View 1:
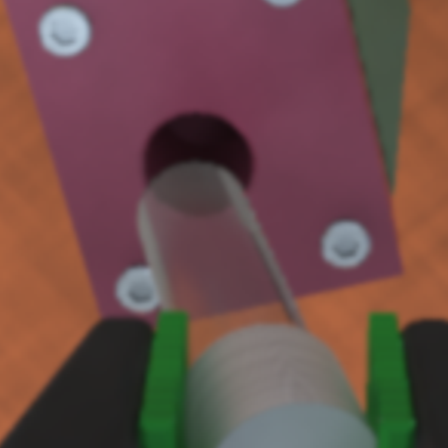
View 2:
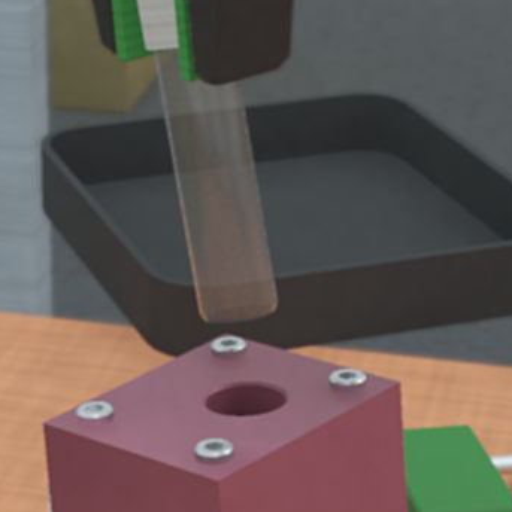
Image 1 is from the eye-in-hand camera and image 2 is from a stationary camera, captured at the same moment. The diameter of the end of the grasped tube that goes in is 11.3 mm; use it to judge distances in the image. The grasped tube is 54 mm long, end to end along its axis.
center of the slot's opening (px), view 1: x=198, y=166
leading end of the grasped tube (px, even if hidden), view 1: x=192, y=212
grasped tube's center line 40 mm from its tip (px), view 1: x=261, y=397
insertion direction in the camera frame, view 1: [-0.03, -0.38, 0.92]
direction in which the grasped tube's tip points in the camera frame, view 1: [-0.22, -0.38, 0.90]
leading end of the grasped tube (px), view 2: x=239, y=313
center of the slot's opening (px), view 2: x=245, y=398
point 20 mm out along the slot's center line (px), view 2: x=236, y=271
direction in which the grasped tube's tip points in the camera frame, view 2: [0.18, 0.98, 0.09]
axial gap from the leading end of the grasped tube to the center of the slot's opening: 13 mm
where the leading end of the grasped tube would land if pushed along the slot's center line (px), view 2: x=245, y=398
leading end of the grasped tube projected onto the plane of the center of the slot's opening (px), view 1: x=198, y=167
